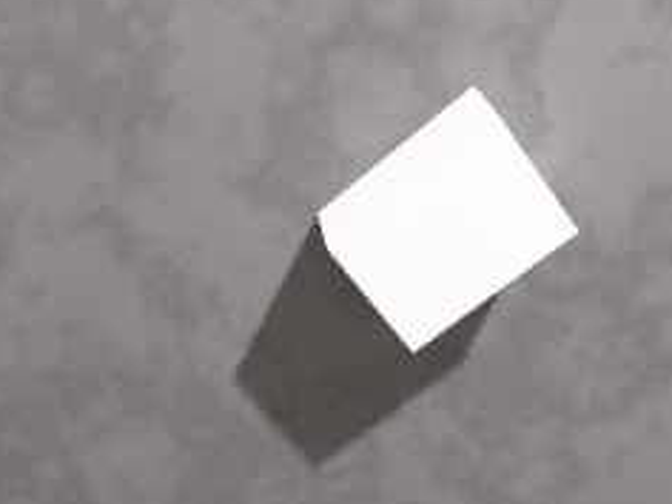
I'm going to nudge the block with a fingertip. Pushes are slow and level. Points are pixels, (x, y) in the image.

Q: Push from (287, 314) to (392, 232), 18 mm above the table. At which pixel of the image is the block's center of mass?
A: (442, 222)

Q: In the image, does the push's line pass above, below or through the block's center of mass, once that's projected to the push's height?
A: Above it

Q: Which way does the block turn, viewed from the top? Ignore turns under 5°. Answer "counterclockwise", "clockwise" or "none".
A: clockwise
